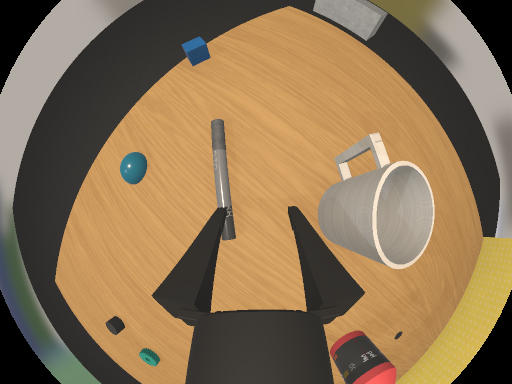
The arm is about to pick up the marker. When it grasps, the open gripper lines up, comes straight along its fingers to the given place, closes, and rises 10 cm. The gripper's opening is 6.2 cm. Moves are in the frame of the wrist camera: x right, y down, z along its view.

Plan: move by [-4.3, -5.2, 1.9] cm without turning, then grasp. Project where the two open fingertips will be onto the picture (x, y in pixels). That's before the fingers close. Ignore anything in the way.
[194, 163] and [246, 161]

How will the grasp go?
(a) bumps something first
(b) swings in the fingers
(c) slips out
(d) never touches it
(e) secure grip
e

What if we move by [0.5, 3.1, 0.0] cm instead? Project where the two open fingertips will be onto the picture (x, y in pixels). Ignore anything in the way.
[232, 239] and [292, 238]

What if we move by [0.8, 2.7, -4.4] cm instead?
[227, 250] and [306, 248]

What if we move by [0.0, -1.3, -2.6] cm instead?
[221, 198] and [293, 197]
